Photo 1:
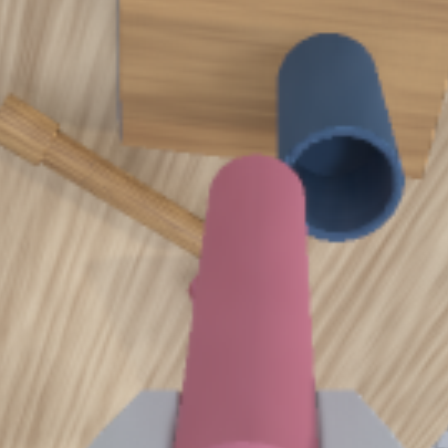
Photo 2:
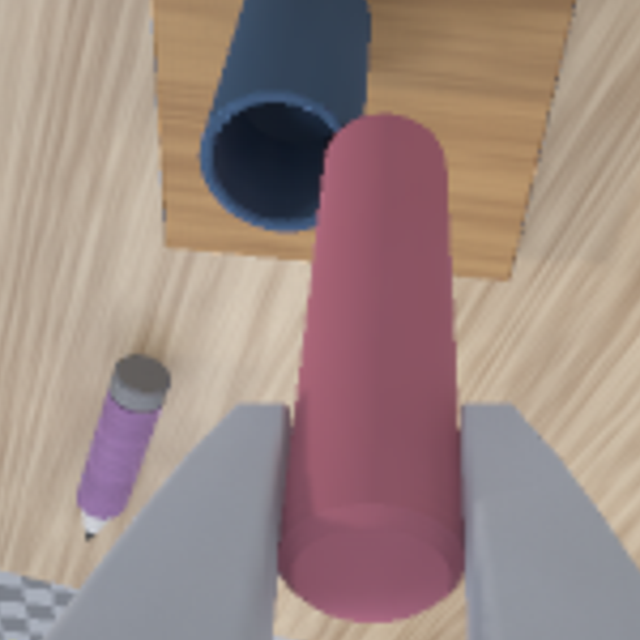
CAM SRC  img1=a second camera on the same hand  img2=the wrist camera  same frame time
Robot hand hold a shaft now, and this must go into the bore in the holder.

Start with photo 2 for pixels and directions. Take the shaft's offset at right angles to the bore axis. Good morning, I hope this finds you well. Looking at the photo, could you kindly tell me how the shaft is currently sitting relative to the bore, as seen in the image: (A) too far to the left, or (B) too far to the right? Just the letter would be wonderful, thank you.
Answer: B
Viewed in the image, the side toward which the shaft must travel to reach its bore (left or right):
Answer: Left
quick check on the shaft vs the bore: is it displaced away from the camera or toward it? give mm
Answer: toward the camera, 4 mm
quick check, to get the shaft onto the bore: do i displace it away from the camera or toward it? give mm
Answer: away from the camera, 4 mm
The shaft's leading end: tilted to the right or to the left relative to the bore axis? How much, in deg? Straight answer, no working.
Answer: 0°
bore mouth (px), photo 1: (340, 188)
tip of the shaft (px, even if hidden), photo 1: (256, 195)
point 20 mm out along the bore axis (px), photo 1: (345, 230)
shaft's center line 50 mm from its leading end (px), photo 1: (251, 318)
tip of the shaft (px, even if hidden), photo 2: (385, 163)
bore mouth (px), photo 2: (280, 166)
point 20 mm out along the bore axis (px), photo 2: (269, 224)
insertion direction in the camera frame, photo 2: [0.00, -0.68, 0.74]
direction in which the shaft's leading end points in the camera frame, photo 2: [0.00, -0.68, 0.74]
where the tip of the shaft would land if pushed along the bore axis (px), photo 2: (385, 160)
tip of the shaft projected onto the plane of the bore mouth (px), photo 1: (256, 193)
